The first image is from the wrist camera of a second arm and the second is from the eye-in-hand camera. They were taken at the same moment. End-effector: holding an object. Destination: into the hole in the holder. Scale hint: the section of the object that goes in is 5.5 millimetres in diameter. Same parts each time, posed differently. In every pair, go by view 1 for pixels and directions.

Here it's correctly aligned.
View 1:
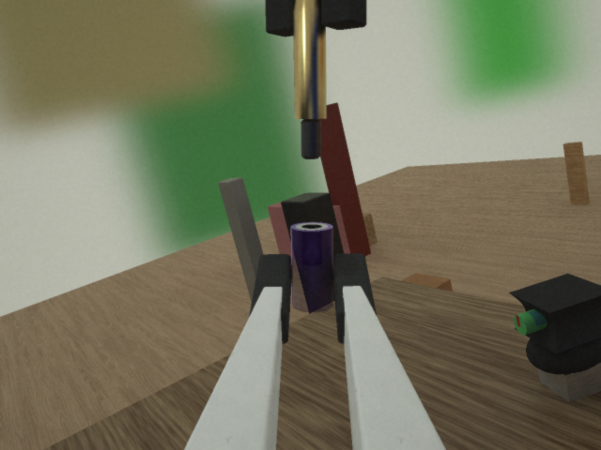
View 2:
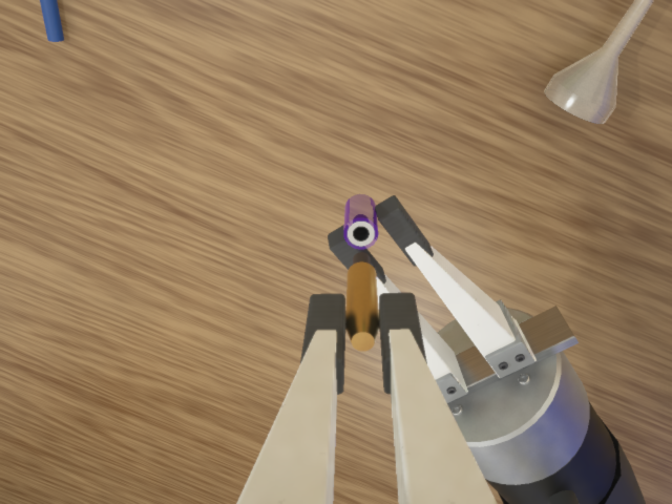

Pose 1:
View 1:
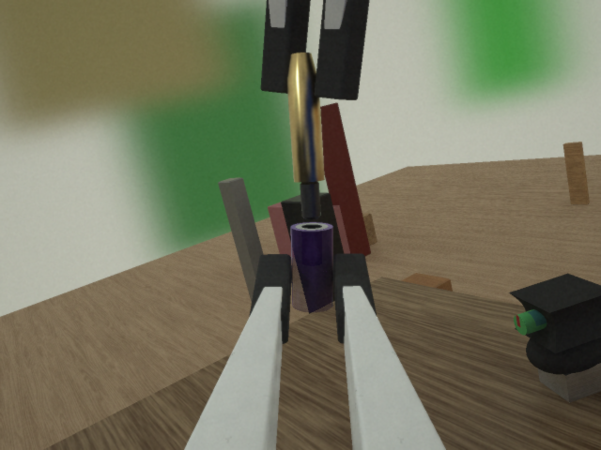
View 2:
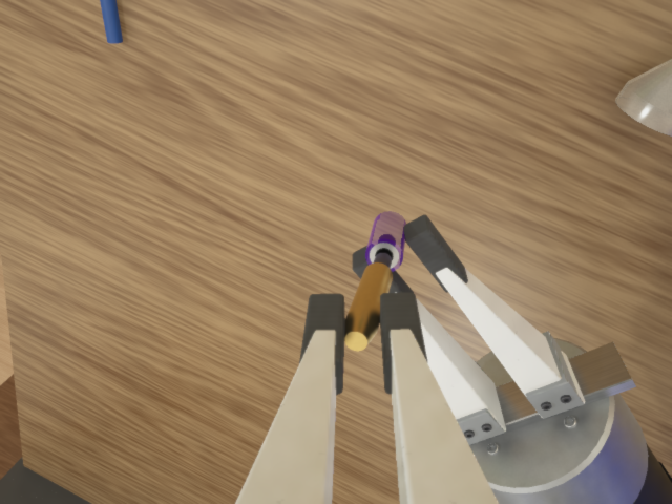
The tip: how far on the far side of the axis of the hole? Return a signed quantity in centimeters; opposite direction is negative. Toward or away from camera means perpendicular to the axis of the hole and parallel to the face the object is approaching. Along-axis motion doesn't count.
0.00
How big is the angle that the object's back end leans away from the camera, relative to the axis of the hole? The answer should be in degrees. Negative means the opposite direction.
+2
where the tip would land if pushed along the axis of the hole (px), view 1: (311, 226)

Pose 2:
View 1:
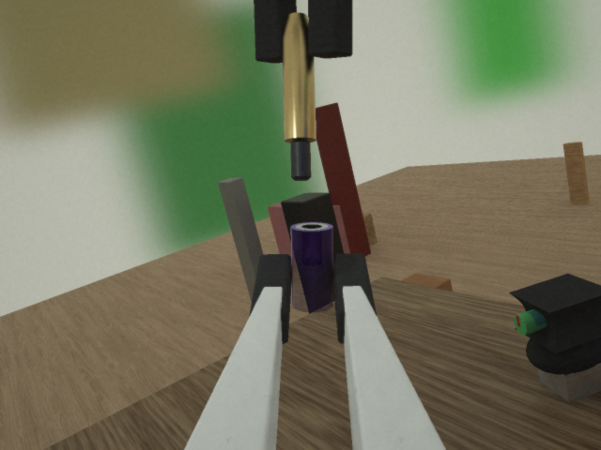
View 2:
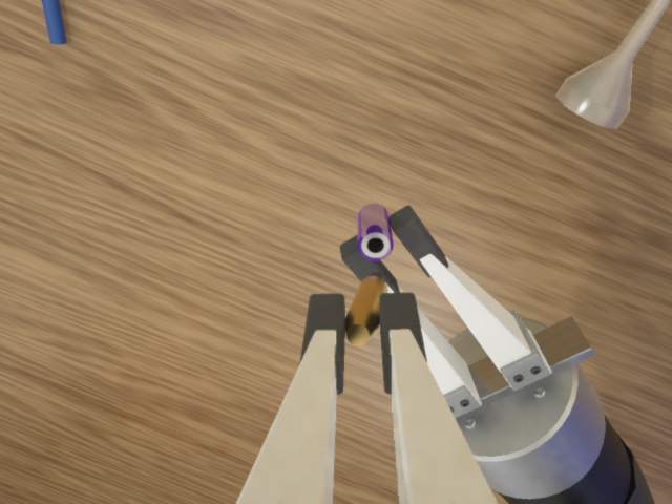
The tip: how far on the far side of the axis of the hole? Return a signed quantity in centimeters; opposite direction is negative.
-0.46
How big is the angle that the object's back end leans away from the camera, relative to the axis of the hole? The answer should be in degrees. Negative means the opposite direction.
+14
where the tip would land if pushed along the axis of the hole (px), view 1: (302, 230)

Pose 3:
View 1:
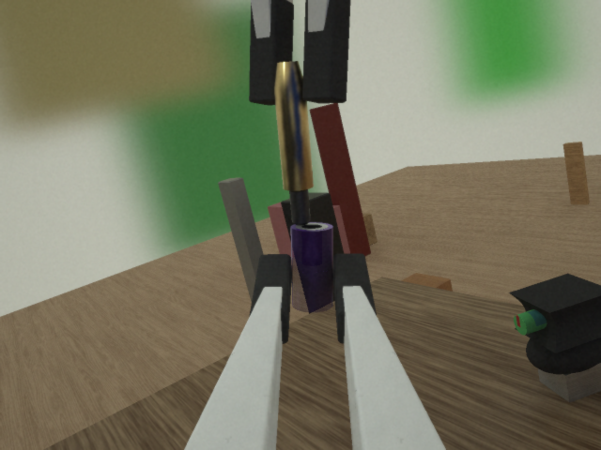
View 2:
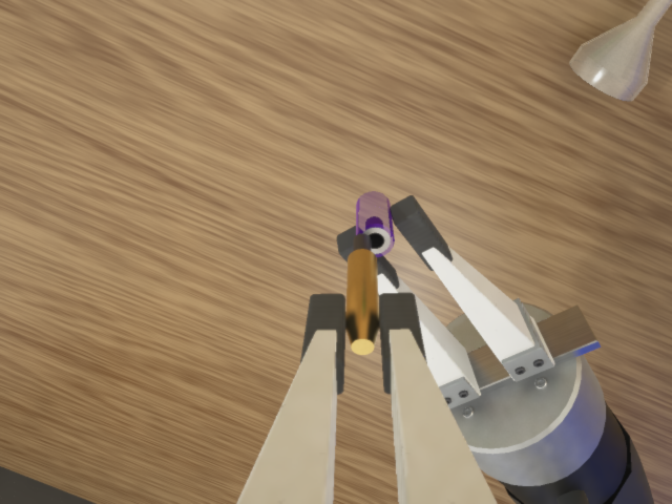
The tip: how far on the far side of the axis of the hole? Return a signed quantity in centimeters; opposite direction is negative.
+0.29
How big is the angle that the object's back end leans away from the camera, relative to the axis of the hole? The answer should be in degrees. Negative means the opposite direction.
-5
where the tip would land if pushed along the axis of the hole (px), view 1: (301, 224)

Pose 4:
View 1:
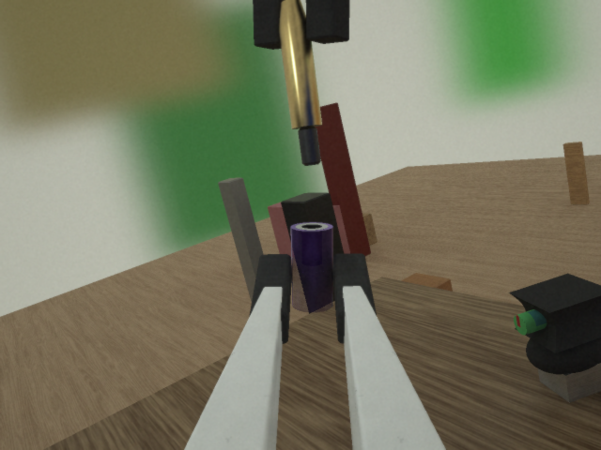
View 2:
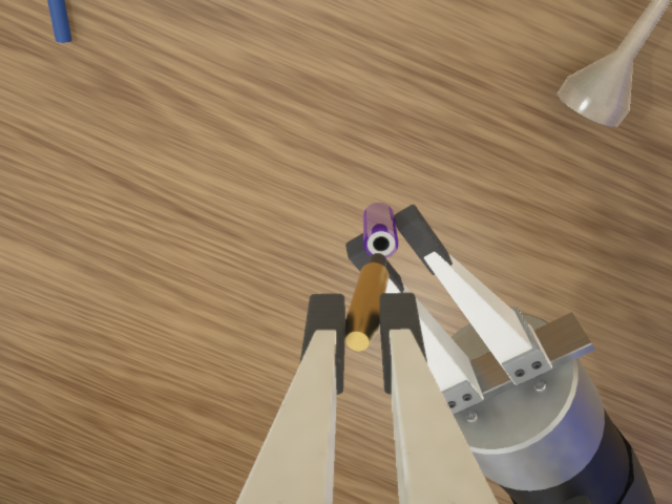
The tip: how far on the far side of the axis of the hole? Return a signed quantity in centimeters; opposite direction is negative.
+0.33
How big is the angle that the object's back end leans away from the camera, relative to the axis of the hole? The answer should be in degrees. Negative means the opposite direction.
+5
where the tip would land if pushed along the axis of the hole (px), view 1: (312, 224)

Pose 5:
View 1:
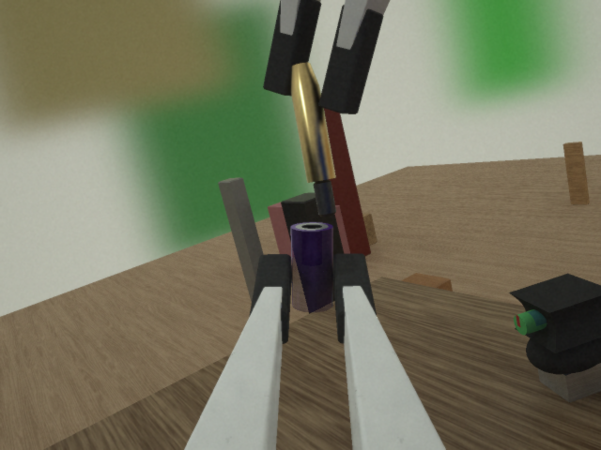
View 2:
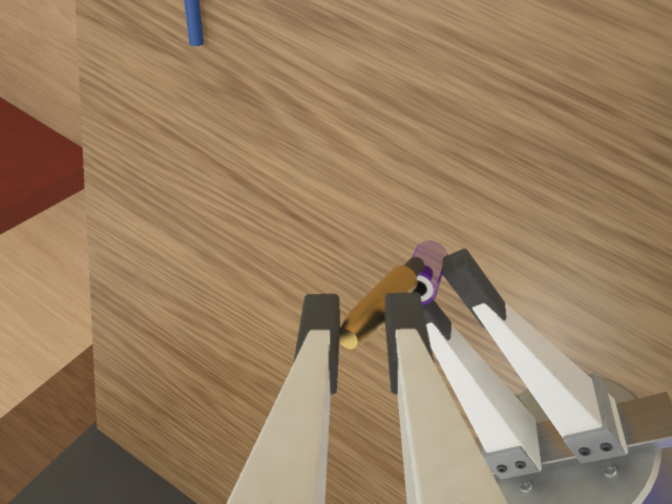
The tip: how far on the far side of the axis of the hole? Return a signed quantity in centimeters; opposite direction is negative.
+0.85
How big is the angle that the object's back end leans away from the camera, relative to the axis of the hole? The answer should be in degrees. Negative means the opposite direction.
+6
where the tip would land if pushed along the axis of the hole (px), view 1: (327, 220)
